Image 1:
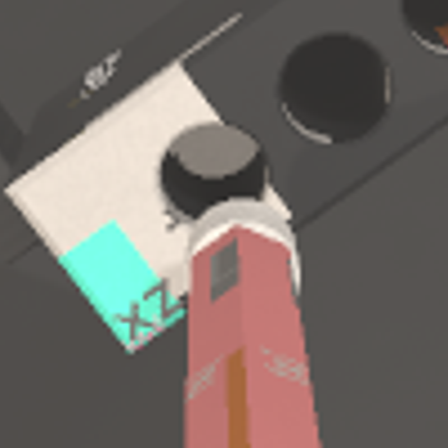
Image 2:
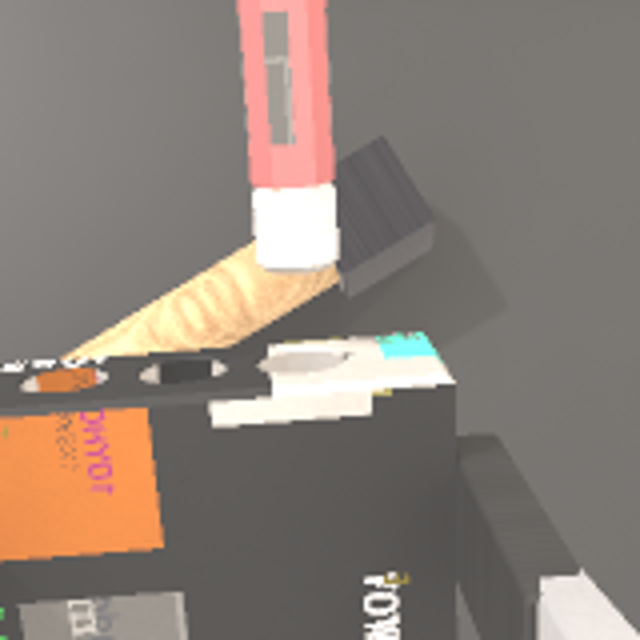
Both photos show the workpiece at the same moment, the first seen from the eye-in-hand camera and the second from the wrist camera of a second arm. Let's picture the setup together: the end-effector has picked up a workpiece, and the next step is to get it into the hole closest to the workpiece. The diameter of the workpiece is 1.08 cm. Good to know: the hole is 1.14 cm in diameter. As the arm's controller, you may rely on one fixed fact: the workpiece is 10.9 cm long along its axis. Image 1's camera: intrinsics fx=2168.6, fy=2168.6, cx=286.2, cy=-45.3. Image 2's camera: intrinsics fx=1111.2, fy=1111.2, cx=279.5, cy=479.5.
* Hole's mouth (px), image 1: [213, 178]
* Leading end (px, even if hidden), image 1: [241, 250]
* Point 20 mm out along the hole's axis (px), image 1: [214, 225]
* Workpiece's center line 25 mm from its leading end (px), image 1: [245, 322]
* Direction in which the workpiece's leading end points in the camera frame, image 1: [-0.04, -0.12, 0.99]
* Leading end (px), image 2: [298, 267]
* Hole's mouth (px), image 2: [300, 359]
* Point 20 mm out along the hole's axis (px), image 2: [291, 205]
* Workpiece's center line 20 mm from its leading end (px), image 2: [288, 109]
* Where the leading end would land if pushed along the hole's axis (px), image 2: [303, 348]
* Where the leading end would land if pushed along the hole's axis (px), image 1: [239, 223]
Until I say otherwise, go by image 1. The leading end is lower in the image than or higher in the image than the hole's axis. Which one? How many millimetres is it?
5 mm lower
